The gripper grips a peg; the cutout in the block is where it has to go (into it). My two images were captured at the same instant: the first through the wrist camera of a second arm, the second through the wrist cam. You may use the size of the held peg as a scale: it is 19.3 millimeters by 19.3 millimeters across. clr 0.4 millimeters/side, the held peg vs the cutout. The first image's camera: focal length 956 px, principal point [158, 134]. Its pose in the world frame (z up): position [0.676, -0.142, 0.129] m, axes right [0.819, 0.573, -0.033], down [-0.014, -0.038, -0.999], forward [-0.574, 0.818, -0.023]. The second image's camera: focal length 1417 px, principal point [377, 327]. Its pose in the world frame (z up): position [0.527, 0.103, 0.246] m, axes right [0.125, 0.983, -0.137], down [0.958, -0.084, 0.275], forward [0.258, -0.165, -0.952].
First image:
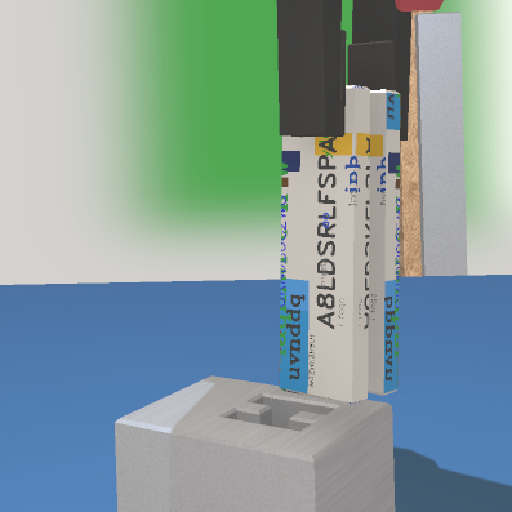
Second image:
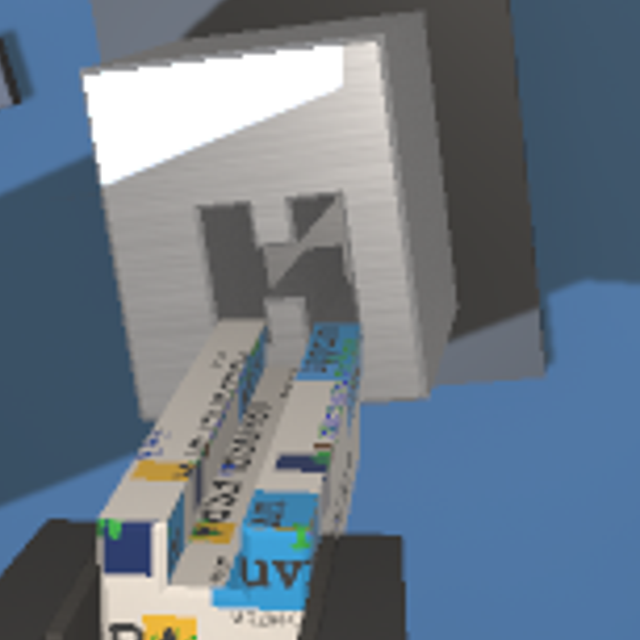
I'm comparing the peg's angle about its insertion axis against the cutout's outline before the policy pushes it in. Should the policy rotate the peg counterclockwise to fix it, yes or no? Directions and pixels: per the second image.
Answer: Yes.

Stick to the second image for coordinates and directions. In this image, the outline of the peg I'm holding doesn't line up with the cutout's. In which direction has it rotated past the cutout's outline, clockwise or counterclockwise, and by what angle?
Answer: Clockwise, 9°.

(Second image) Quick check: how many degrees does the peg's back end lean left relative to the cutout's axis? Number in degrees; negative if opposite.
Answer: -5

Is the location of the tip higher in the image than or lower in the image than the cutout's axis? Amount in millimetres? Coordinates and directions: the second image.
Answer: 15 mm lower

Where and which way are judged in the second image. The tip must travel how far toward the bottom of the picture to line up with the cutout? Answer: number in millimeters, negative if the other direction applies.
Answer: -15
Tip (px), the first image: [338, 391]
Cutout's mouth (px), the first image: [279, 410]
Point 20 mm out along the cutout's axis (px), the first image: [277, 326]
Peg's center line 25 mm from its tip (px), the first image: [339, 281]
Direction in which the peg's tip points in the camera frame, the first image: [-0.02, 1.00, -0.04]
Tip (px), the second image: [291, 388]
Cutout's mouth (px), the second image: [278, 273]
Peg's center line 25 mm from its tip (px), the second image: [267, 452]
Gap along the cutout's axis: 6 mm
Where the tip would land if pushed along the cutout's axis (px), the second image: [299, 373]
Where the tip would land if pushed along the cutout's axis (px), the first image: [339, 419]
